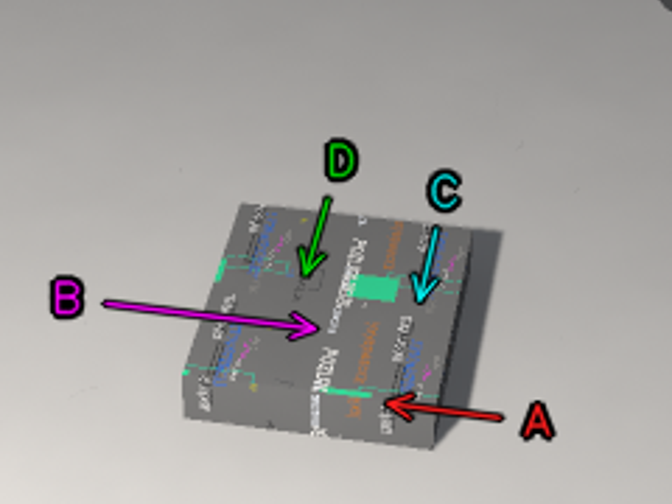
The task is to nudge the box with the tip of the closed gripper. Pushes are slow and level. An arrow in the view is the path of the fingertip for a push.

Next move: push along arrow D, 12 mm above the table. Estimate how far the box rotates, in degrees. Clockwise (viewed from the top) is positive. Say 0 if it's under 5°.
-10
